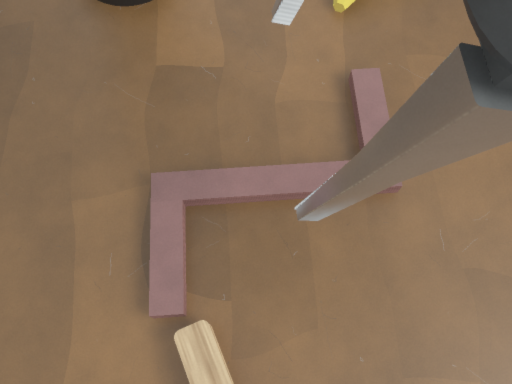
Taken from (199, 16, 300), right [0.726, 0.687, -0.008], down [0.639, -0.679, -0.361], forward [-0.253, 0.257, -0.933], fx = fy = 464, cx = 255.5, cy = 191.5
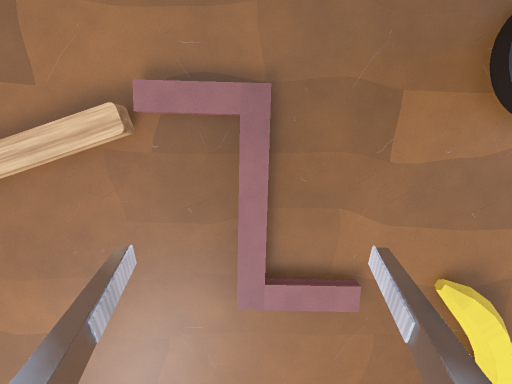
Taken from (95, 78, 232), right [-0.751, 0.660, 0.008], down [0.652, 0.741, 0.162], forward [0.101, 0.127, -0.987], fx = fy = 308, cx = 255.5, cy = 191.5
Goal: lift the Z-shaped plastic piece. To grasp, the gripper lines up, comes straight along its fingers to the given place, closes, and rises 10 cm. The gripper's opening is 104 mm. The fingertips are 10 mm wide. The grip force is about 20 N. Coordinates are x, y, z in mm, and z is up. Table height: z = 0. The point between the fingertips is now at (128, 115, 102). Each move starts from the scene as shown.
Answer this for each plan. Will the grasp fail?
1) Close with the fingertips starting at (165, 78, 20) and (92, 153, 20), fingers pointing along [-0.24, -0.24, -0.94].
Yes
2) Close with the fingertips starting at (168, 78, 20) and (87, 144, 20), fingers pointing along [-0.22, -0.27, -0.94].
Yes
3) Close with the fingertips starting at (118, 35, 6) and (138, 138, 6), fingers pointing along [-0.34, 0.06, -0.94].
Yes
